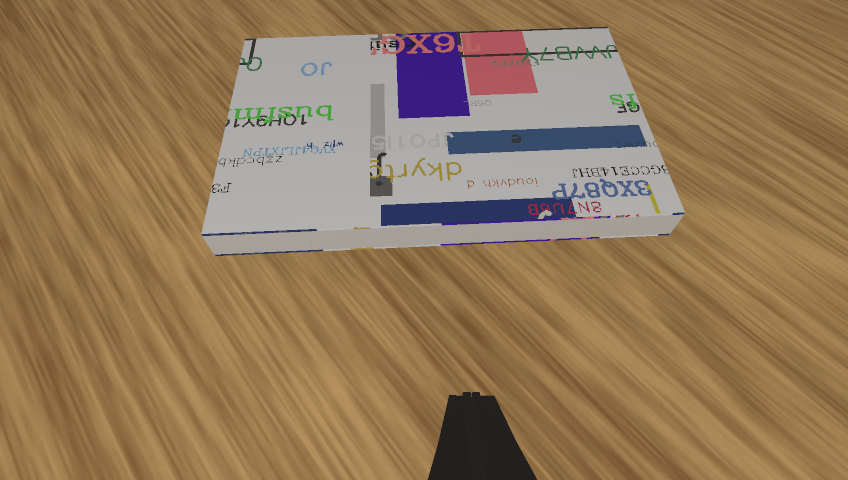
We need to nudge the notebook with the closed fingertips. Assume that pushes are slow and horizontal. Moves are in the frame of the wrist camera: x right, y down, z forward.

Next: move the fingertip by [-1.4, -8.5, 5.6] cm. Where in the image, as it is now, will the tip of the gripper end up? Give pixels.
[413, 101]

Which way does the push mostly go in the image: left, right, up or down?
up

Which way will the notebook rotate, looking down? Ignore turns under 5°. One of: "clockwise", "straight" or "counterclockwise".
clockwise
